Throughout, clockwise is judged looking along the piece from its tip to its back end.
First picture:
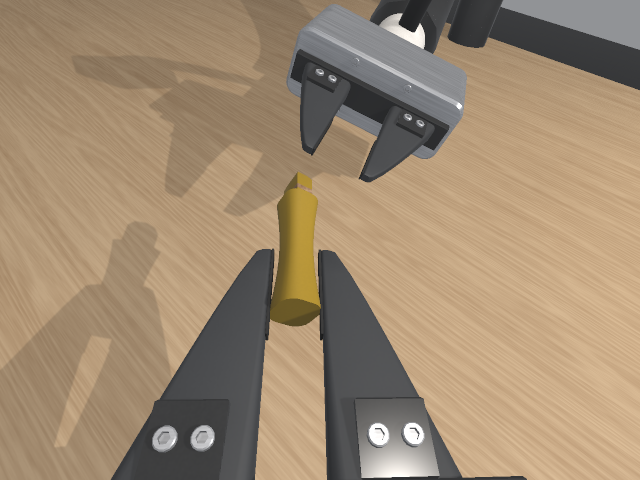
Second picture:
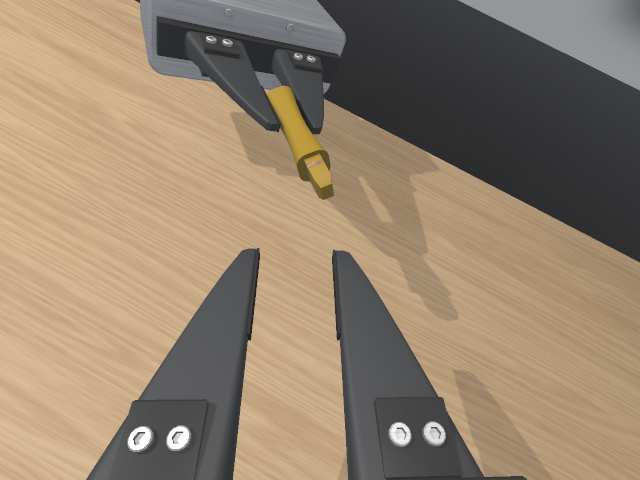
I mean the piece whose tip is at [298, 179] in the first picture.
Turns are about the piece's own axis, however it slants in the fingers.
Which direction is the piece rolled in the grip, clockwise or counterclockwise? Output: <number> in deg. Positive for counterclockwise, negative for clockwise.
29
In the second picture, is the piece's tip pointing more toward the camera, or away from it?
Toward
